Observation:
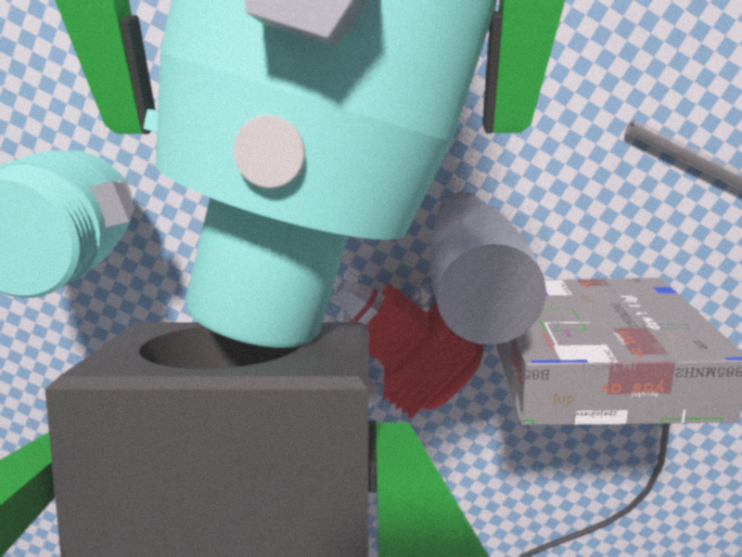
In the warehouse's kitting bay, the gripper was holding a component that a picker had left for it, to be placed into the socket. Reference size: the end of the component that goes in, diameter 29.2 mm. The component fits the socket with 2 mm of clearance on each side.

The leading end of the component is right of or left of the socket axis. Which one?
Right
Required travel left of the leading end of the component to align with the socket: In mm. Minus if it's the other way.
6.4
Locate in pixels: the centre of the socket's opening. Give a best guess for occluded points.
x=223, y=343
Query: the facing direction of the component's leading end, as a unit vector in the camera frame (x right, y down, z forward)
[-0.29, 0.93, 0.24]
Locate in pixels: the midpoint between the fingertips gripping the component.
x=316, y=130
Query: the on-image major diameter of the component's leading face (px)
131 px
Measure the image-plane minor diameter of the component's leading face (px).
44 px
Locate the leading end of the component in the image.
x=252, y=318
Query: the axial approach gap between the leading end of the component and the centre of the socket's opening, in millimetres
4.2 mm
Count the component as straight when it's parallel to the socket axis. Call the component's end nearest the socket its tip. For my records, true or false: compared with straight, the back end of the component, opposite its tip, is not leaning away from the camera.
True
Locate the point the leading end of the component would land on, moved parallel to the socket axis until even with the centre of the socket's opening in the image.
x=253, y=338
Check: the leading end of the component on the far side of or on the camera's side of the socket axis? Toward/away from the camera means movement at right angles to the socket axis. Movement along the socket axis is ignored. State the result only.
Far side
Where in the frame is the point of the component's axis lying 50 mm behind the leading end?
x=315, y=85
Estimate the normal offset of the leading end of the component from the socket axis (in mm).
7.1 mm
